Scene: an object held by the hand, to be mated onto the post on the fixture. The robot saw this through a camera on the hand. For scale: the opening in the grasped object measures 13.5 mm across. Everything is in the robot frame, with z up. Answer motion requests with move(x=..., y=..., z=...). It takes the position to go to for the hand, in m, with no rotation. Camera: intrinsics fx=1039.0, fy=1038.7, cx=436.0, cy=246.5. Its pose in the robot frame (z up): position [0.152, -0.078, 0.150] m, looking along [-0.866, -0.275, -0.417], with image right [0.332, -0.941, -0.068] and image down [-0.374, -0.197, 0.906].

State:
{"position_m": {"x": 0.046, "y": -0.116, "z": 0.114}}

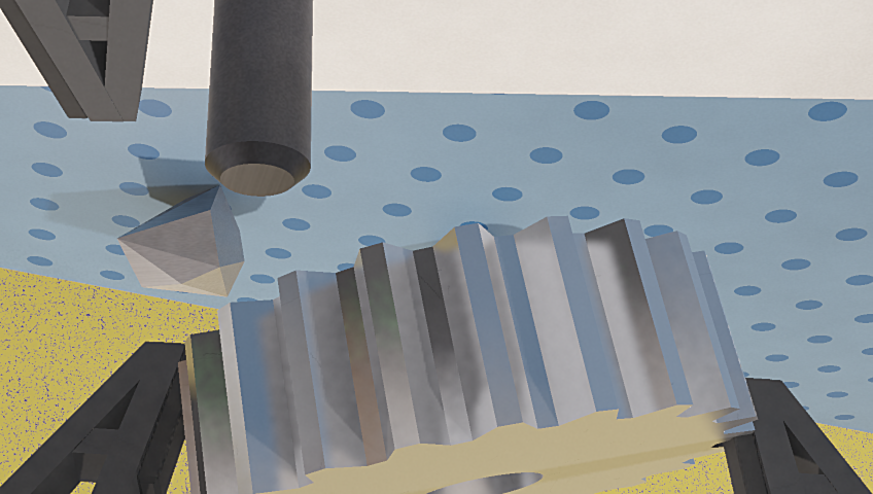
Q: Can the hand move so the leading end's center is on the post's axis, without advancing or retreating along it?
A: move(x=0.031, y=-0.097, z=0.116)
